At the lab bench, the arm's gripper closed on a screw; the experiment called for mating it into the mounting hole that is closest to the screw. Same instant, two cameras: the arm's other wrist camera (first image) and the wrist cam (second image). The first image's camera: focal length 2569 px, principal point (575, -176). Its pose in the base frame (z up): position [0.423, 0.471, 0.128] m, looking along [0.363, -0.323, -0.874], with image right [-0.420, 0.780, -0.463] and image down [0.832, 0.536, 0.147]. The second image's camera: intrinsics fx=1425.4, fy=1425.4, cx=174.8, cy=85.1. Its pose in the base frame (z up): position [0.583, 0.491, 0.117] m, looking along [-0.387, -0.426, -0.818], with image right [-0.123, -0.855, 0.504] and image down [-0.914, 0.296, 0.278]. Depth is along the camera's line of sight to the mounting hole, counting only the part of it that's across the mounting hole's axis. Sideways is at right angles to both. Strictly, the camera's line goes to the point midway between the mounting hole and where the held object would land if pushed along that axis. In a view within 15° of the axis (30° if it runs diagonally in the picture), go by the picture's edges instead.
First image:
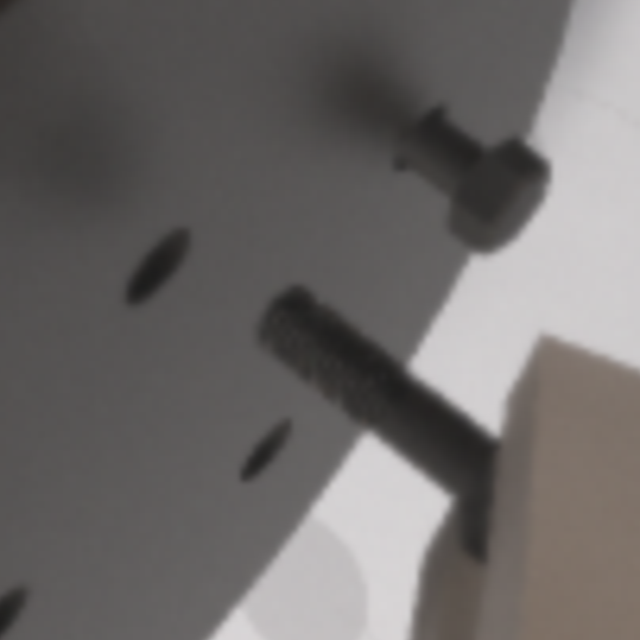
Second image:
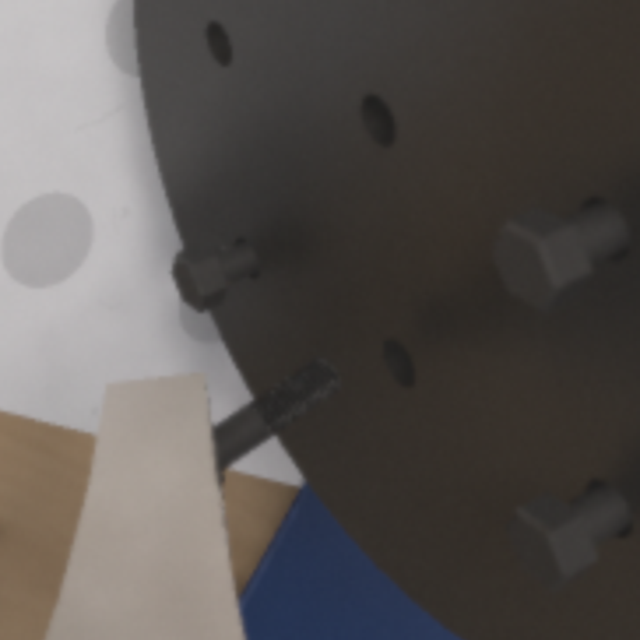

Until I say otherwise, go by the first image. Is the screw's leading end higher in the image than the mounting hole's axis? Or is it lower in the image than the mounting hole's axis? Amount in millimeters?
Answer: 2 mm higher
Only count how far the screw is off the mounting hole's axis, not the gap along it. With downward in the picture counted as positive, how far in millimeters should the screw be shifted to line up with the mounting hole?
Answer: +2 mm
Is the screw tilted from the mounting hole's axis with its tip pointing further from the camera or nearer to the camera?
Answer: Further
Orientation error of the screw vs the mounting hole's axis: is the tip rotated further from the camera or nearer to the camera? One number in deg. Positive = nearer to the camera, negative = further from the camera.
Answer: -8
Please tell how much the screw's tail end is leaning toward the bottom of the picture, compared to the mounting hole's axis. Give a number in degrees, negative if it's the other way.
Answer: 0
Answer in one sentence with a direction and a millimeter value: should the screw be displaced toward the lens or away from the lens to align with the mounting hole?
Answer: It should be displaced 3 mm toward the lens.
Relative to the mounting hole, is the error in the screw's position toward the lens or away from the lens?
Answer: Away from the lens
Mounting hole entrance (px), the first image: (158, 267)
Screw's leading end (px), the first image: (279, 314)
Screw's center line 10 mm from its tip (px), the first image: (416, 421)
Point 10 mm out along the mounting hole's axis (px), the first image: (298, 378)
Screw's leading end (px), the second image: (327, 373)
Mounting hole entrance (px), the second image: (398, 363)
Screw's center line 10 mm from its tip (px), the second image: (250, 426)
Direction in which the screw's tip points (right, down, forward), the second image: [0.78, -0.40, 0.48]
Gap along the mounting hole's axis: 6 mm
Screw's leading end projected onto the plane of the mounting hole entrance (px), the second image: (378, 349)
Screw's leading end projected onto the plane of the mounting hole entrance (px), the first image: (195, 247)
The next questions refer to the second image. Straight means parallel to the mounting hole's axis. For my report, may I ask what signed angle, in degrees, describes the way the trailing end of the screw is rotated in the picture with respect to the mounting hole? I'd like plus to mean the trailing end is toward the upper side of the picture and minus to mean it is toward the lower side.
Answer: -7°
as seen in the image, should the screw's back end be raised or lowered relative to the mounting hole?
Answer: it should be raised.
